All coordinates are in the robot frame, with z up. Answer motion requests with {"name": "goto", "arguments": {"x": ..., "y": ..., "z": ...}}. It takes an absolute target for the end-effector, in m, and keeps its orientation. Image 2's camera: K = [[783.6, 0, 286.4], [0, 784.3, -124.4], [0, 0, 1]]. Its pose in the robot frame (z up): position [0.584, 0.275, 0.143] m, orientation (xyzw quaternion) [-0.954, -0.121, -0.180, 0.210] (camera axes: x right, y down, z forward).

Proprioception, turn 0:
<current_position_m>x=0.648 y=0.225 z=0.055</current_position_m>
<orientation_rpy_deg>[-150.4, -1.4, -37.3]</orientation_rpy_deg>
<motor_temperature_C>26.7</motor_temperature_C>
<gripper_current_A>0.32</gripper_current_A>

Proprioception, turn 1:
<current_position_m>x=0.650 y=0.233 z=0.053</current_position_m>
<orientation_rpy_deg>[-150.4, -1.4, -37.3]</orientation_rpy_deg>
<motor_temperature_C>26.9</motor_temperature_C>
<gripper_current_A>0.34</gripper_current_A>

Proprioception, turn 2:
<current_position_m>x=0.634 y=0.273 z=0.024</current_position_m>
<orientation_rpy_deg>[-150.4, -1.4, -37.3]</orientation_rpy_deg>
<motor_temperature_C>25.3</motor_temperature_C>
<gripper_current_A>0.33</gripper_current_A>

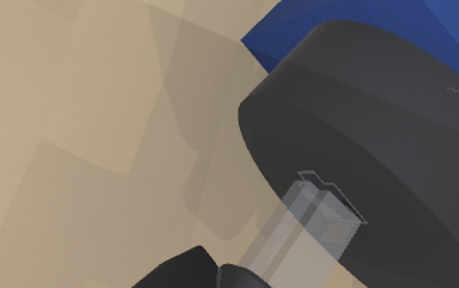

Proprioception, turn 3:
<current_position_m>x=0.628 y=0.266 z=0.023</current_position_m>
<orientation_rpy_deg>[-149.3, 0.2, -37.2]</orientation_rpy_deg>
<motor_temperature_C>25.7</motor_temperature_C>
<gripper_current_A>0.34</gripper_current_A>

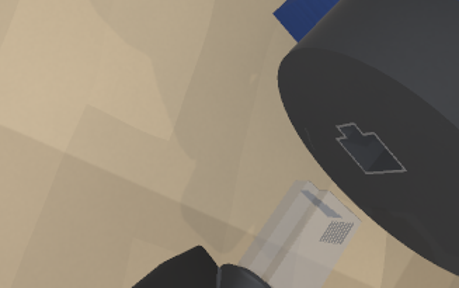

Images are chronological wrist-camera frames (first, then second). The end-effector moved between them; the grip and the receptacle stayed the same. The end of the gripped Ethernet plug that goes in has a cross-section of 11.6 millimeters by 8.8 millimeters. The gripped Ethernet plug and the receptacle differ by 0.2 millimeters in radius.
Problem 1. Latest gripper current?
0.34 A

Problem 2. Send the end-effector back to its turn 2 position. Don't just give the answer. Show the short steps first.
Now at x=0.628 y=0.266 z=0.023
Move by x=0.006 y=0.007 z=0.001
x: 0.628 + 0.006 = 0.634
y: 0.266 + 0.007 = 0.273
z: 0.023 + 0.001 = 0.024
Answer: {"name": "goto", "arguments": {"x": 0.634, "y": 0.273, "z": 0.024}}
